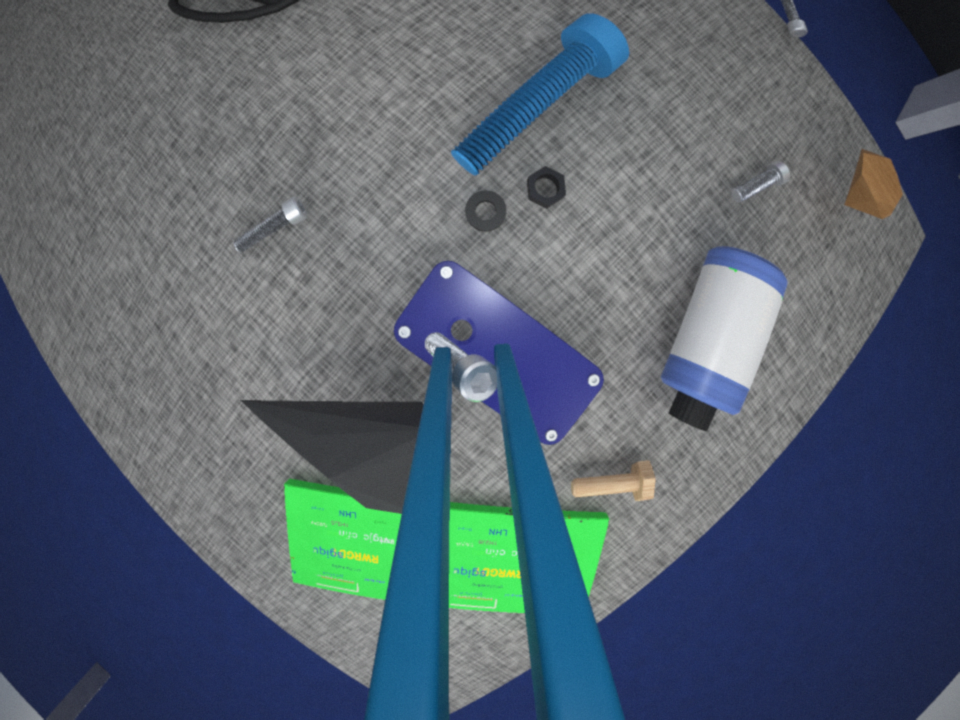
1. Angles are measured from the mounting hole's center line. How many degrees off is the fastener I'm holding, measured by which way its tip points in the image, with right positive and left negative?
-26°

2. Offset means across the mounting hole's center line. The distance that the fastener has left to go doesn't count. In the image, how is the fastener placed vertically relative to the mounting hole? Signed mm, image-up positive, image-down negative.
-2.4 mm

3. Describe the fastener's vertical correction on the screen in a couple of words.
Move it up

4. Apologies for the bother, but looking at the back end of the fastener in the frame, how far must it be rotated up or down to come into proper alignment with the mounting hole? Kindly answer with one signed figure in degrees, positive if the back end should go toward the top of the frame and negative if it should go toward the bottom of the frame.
+12°

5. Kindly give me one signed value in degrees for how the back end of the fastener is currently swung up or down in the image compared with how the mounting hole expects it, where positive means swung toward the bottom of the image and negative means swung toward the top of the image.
+12°

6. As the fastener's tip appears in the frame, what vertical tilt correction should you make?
Tip tilted down

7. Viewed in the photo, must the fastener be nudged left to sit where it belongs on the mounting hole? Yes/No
No

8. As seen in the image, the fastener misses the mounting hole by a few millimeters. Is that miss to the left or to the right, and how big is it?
To the left, 8.6 mm
